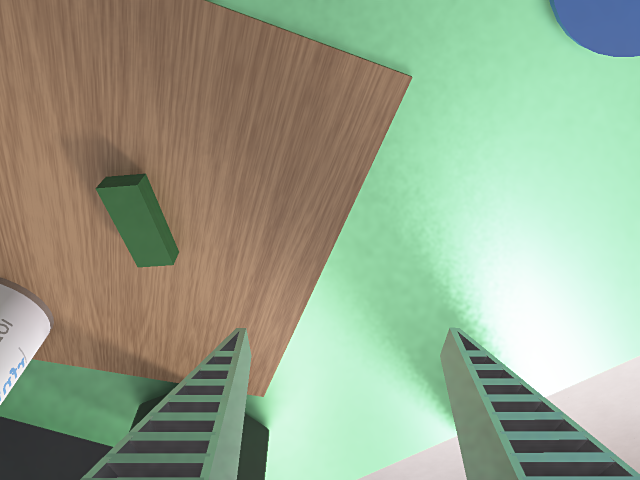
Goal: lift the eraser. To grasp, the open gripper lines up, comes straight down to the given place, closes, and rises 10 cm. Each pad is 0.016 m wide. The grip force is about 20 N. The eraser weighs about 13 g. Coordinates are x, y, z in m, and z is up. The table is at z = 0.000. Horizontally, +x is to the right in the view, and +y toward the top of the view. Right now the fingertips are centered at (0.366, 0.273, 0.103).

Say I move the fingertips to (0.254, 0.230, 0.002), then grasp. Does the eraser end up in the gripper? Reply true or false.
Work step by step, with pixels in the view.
Open fingertips: (101, 249) and (210, 249)
Their height above the table: 0.002 m
Way in: clear.
The fingers overlap it by 0.010 m from their tips.
Width at the pads: 0.023 m
Once gripped, the pads press on it head-on.
Weight: about 13 g
Center of mass: (141, 223), 0.024 m horizontally from the middle of where it's gripped
The pads can hold that.
Answer: true

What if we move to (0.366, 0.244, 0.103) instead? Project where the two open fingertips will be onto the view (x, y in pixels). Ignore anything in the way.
(257, 386) and (429, 386)

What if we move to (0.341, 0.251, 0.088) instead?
(199, 343) and (363, 343)

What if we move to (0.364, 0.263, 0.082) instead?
(254, 312) and (420, 312)

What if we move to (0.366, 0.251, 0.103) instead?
(255, 376) and (432, 376)

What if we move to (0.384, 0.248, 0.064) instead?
(304, 303) and (448, 303)

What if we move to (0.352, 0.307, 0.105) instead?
(185, 275) and (422, 275)

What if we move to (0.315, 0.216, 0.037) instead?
(188, 306) and (306, 306)
